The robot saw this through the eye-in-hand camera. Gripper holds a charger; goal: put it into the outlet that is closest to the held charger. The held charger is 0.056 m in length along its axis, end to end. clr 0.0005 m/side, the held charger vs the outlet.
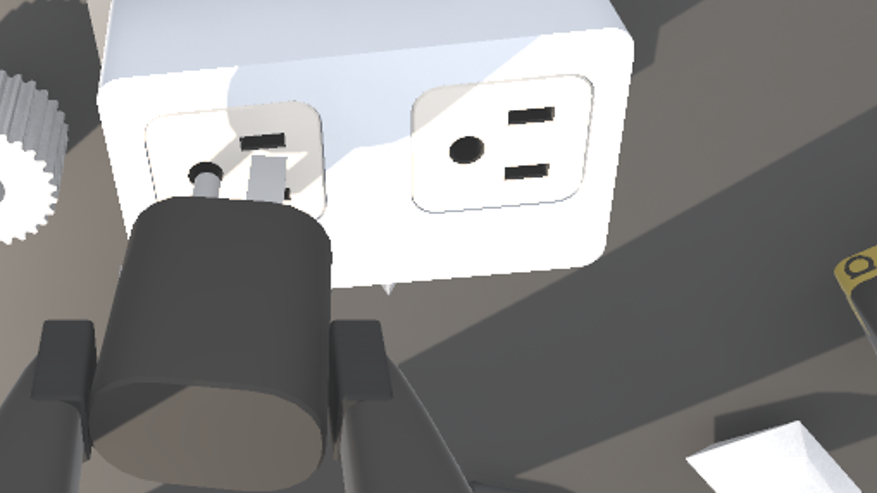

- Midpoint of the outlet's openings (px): [237, 172]
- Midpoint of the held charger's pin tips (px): [240, 183]
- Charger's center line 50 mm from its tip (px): [209, 405]
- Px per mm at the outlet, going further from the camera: 4.3
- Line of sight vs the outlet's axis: 39°
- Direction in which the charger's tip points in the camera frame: [0.11, -0.62, 0.78]
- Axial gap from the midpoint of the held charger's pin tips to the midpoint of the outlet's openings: 0.0019 m
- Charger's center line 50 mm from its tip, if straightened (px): [248, 405]
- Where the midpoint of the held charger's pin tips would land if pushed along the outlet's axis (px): [239, 176]
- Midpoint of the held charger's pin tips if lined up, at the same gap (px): [238, 179]

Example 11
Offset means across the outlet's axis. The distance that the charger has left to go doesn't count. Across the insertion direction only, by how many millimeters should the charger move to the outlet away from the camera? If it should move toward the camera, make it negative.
-1.0 mm

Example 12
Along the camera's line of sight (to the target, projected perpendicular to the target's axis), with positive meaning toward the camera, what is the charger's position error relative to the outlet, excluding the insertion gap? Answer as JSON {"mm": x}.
{"mm": -1.0}

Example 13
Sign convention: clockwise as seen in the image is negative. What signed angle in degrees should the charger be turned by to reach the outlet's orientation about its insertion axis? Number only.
7

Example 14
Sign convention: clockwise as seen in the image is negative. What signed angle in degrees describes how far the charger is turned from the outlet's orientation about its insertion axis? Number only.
-7

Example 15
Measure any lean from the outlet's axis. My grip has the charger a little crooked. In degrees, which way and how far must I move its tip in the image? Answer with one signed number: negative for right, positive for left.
7°
